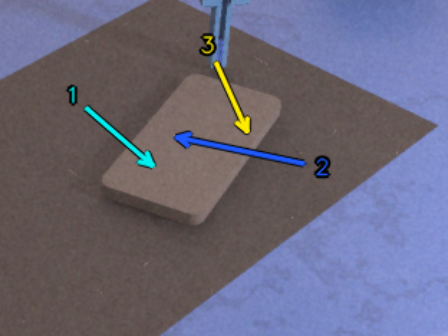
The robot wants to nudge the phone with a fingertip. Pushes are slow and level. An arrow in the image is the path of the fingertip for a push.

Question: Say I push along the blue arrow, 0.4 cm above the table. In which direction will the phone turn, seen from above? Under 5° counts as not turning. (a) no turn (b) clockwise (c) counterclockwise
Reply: c
